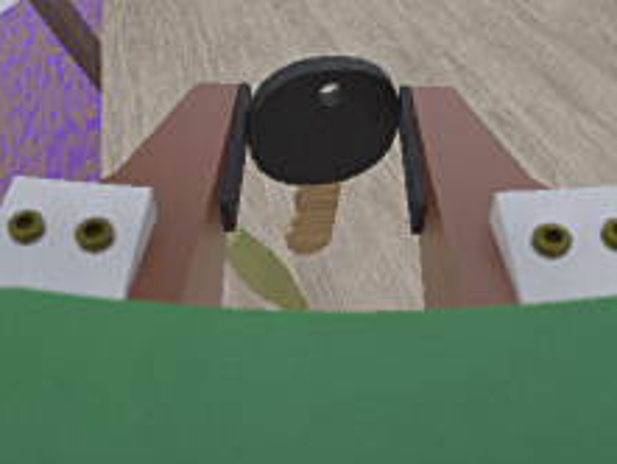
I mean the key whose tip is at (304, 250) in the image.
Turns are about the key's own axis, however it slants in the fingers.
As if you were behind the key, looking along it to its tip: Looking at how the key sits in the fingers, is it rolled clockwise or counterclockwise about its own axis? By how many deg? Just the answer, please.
14° counterclockwise

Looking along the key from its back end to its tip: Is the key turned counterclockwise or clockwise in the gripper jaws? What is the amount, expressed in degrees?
14° counterclockwise
